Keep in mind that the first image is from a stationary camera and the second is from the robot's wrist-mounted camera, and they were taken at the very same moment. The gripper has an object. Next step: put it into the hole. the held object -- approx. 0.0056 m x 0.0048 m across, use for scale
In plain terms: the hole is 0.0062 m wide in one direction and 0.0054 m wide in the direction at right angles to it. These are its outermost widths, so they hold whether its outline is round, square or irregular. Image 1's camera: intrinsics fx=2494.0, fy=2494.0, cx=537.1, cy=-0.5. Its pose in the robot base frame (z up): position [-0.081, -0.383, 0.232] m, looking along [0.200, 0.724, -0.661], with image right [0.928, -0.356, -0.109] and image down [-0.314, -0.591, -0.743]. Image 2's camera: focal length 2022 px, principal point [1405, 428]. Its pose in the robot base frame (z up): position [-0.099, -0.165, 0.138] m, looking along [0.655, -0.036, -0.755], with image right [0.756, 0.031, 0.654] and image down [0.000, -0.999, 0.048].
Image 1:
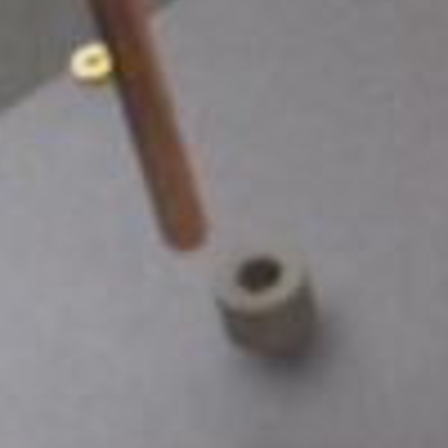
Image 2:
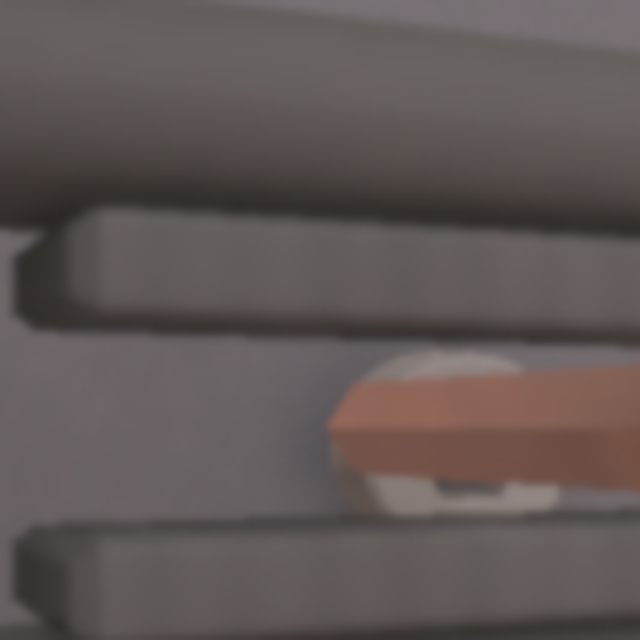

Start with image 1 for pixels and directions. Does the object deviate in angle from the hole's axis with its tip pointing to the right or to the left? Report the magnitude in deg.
0 deg

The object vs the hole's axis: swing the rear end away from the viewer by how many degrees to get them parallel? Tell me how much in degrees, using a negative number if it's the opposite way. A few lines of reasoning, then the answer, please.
Tip at [187, 239]
30 mm back along its center line: [128, 47]
If it were straight, that would be at [132, 55]
The difference has a component of 8.4 px away from the viewer
At about 5.87 px/mm, that's 8.4 / 5.87 = 1.4 mm
Its rear end leans asin(1.4 / 30) = 3° that way, so its tip points toward the viewer
So: -3
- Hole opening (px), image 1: [258, 274]
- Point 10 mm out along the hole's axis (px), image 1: [243, 217]
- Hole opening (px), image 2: [473, 453]
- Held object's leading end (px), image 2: [381, 428]
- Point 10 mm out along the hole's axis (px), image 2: [528, 464]
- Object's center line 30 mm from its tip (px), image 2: [572, 428]
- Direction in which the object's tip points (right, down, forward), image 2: [-0.65, 0.00, 0.76]
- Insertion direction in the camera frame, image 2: [-0.65, -0.05, 0.76]
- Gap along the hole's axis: 7.7 mm
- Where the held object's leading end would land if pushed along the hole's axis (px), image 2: [344, 421]
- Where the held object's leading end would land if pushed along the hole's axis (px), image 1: [200, 282]
